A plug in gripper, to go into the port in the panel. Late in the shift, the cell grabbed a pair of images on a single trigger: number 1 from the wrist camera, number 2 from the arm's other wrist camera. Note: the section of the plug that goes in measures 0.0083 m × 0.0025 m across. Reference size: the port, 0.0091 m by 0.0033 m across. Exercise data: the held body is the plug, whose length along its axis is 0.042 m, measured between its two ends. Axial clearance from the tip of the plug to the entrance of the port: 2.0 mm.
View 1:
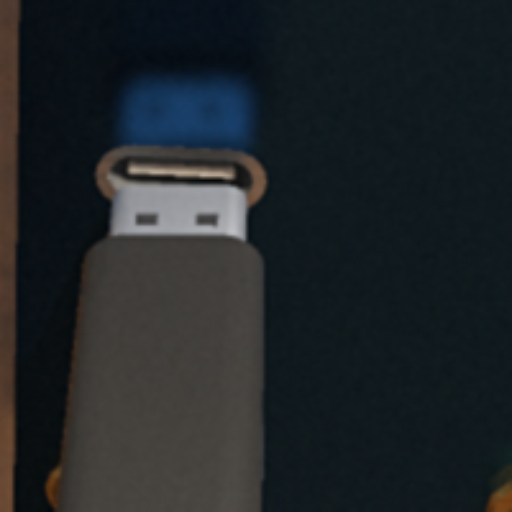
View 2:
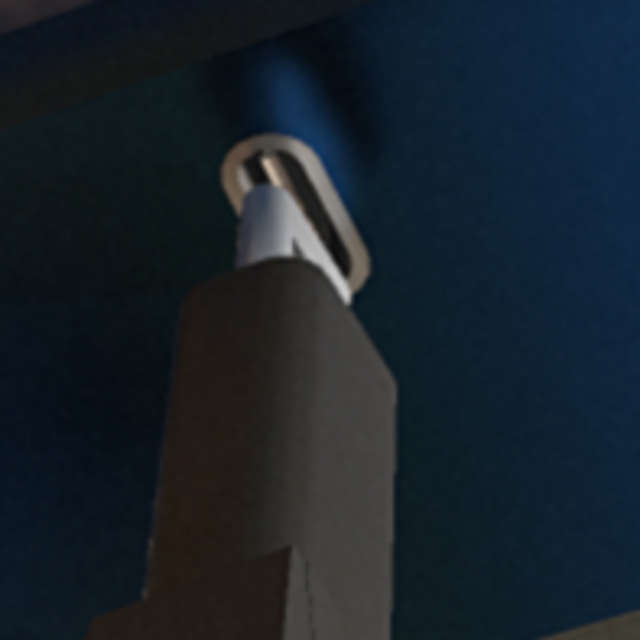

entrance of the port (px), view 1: (181, 178)
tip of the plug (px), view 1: (179, 198)
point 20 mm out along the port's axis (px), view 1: (166, 412)
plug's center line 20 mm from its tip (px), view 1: (163, 448)
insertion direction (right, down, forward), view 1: [0.00, -0.47, 0.88]
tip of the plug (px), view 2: (296, 245)
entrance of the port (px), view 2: (296, 219)
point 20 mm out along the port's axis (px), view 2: (290, 517)
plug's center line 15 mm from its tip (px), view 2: (279, 470)
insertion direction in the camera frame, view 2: [0.02, -0.46, 0.89]
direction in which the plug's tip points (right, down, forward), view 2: [0.05, -0.48, 0.88]
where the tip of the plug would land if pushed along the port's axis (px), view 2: (296, 219)
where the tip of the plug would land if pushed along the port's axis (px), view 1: (181, 178)

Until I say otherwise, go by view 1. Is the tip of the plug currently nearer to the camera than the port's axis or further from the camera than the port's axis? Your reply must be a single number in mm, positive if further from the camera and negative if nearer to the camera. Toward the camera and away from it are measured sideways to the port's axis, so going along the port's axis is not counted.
0

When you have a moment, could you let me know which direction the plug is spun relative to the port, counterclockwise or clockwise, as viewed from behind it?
Counterclockwise

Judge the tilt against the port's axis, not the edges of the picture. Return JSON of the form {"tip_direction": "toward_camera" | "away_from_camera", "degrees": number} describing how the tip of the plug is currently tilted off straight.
{"tip_direction": "toward_camera", "degrees": 2.2}

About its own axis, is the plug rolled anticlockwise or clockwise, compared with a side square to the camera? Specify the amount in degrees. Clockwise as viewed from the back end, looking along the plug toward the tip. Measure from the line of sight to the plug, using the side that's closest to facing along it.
anticlockwise, 4.1°
